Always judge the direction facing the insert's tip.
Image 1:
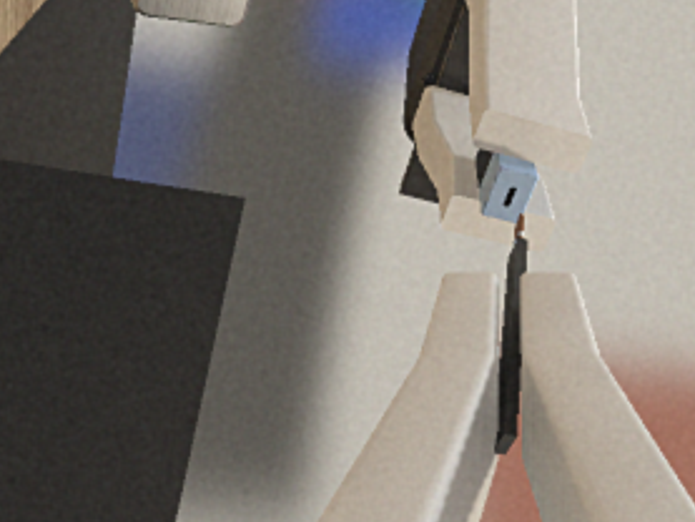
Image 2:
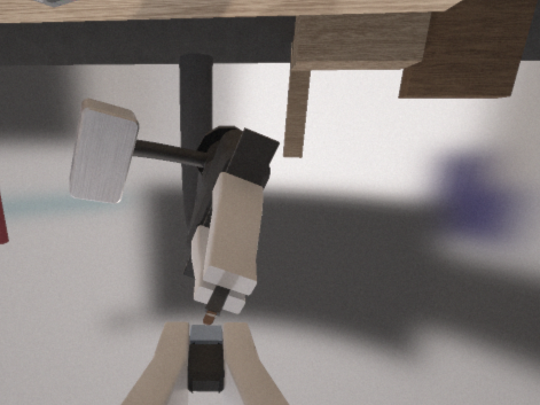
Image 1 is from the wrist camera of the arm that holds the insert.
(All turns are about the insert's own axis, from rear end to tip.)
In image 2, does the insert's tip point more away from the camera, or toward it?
Toward

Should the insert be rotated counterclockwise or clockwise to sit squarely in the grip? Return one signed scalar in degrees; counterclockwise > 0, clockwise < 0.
-16
